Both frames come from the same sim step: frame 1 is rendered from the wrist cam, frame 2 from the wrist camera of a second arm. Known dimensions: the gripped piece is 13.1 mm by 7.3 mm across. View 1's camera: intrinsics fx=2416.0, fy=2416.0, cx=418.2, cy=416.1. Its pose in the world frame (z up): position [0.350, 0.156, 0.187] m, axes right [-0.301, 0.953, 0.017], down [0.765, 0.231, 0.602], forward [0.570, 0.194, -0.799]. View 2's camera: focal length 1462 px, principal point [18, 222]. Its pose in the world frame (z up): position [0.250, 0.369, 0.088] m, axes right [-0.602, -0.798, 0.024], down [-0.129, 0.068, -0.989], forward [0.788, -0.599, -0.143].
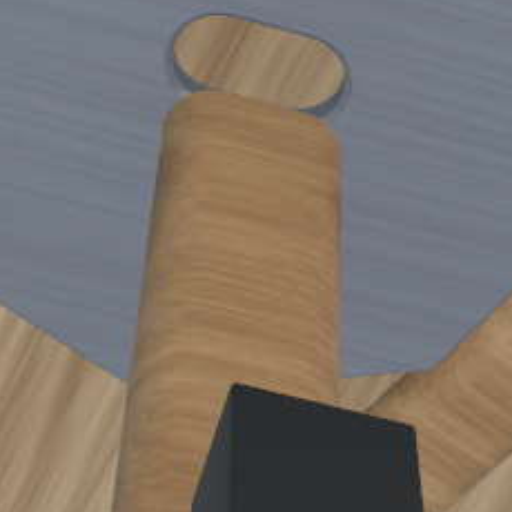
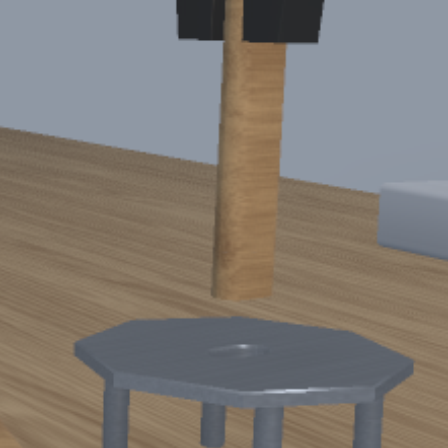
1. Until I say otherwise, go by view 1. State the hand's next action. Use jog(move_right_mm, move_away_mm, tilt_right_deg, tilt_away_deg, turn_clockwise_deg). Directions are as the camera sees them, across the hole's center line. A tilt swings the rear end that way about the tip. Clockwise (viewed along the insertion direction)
jog(0.1, 0.0, 0, 0, 0)
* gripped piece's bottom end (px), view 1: [252, 145]
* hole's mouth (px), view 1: [258, 73]
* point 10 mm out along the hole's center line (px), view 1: [253, 141]
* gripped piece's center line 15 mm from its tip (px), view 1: [244, 258]
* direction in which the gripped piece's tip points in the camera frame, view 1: [-0.02, -0.60, 0.80]
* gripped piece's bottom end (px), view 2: [241, 295]
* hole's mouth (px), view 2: [238, 351]
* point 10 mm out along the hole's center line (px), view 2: [241, 298]
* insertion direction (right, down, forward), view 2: [-0.02, 0.99, 0.14]
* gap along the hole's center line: 11 mm
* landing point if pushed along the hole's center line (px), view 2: [239, 351]
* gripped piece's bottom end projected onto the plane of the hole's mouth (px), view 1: [257, 72]

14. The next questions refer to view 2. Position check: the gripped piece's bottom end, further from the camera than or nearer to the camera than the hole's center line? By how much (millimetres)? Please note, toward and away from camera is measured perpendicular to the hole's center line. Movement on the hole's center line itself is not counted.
0 mm

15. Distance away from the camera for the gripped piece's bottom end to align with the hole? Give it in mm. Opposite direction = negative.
0
